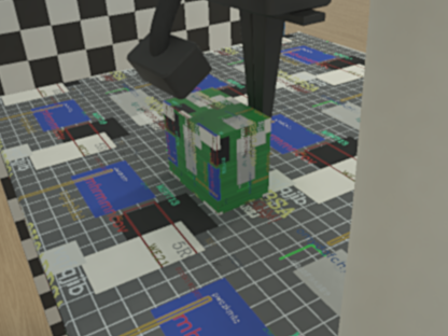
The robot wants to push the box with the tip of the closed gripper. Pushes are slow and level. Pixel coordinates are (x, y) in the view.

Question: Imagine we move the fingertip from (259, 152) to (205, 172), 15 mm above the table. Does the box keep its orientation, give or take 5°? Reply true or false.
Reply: true
